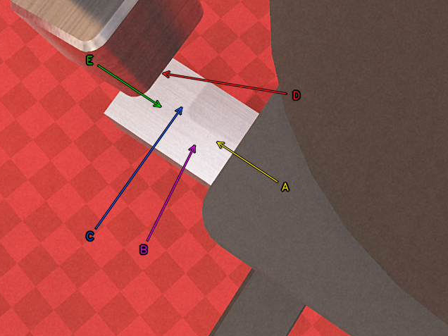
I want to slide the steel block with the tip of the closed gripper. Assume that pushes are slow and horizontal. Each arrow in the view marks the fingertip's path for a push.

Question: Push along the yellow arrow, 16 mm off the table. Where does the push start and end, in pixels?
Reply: From (277, 181) to (217, 142)

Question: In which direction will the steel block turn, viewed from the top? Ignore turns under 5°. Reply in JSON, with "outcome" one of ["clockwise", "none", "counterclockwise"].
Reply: {"outcome": "none"}
